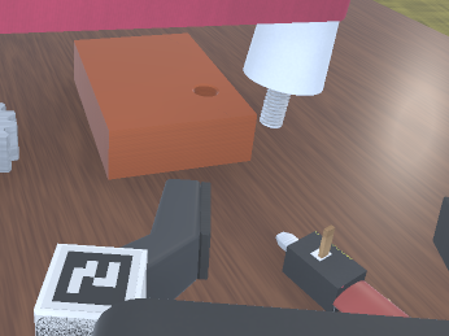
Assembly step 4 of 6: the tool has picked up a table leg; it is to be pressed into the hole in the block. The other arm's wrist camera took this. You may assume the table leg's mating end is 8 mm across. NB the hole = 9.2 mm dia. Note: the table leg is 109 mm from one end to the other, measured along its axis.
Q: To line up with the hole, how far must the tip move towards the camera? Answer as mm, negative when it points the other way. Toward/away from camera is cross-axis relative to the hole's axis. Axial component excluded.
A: -24
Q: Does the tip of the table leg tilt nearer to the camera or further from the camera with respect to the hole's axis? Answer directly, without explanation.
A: nearer
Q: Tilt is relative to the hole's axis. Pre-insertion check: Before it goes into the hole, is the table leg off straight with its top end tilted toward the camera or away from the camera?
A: Its top end is tilted 6° away from the camera.
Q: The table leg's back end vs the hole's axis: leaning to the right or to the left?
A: right
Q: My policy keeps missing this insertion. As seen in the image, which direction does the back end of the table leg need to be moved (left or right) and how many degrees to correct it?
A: Left, 6 degrees
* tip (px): (270, 123)
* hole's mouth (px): (205, 90)
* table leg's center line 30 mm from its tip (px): (293, 39)
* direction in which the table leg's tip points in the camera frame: [-0.18, 0.92, 0.35]
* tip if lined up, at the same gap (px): (206, 81)
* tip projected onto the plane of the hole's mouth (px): (268, 132)
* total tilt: 8°
